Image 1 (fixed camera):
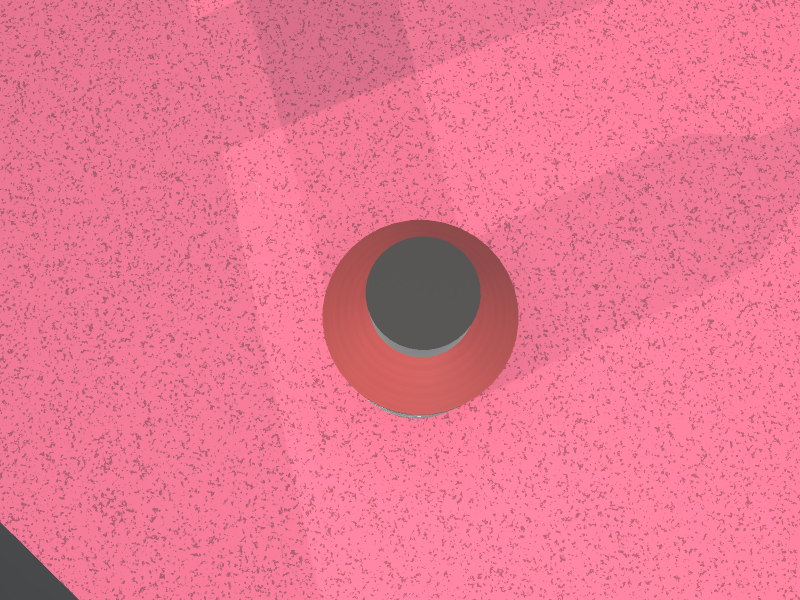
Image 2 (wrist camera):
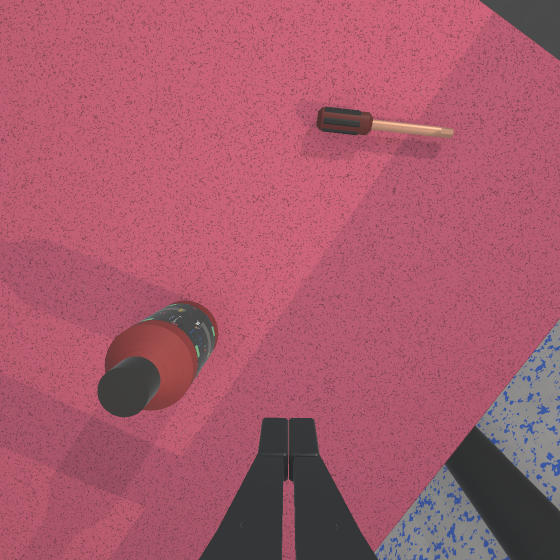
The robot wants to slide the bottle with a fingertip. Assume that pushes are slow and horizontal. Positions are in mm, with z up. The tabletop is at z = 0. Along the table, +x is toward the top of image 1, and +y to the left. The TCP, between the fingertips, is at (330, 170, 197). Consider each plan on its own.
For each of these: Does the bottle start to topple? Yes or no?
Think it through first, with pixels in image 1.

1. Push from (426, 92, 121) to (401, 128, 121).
Center of mass: (418, 330)
Path: (535, 220) to (398, 316)
The push is 121 mm up, and the edge of the base is 29 mm past the center of mass.
Tipping takes table friction over about 0.2, and most tables have more.
Answer: Yes

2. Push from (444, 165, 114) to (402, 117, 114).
Center of mass: (418, 330)
Path: (262, 165) to (440, 317)
The push is 114 mm up, and the edge of the base is 28 mm past the center of mass.
Tipping takes table friction over about 0.2, and most tables have more.
Answer: Yes
